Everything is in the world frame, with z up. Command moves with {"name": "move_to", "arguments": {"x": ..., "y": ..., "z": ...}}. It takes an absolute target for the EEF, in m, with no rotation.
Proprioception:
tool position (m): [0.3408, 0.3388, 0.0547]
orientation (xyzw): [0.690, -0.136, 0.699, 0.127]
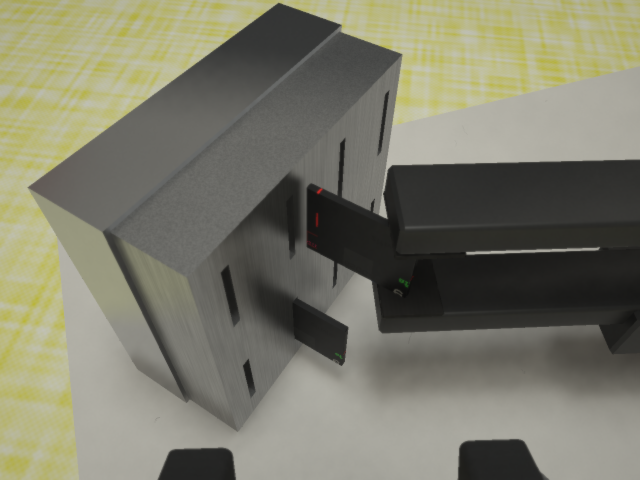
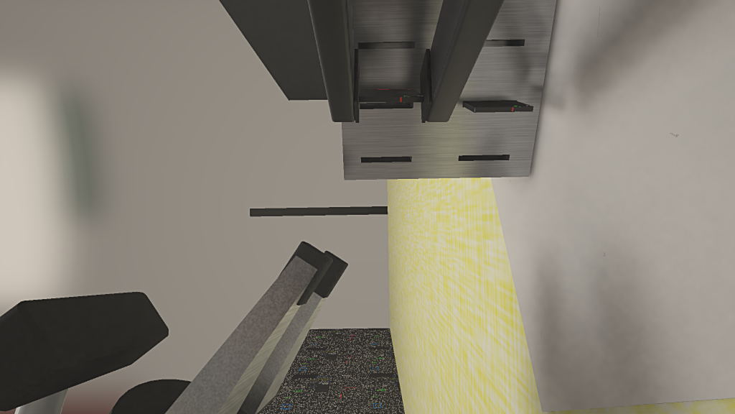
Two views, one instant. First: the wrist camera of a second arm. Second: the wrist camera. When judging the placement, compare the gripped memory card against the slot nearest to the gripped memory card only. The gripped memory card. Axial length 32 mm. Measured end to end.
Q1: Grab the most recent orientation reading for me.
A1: [0.690, -0.136, 0.699, 0.127]
